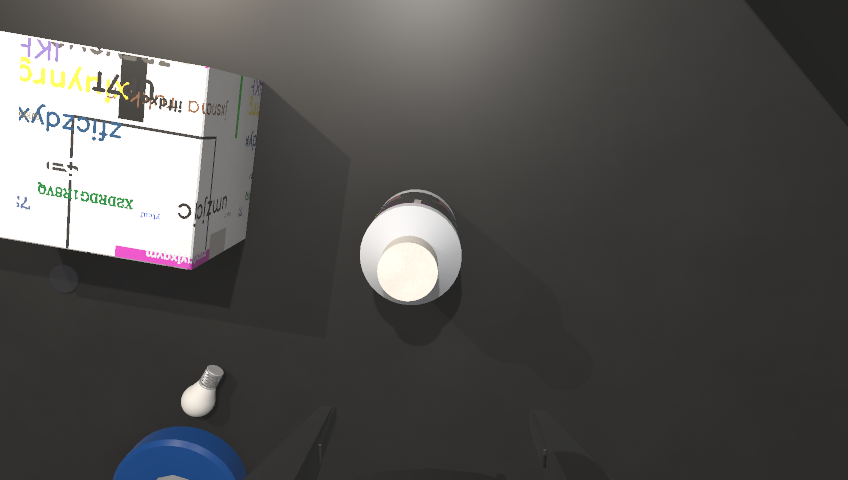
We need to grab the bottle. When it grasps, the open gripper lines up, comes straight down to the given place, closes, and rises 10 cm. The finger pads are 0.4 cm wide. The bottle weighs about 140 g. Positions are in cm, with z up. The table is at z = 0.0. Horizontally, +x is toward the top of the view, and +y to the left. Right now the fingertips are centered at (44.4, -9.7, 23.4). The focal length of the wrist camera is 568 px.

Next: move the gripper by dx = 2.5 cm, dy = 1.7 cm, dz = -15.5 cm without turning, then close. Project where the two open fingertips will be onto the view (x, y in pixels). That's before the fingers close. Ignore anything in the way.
(355, 214) and (448, 215)

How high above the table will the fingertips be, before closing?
7.9 cm

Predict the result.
It slips out as the fingers close.
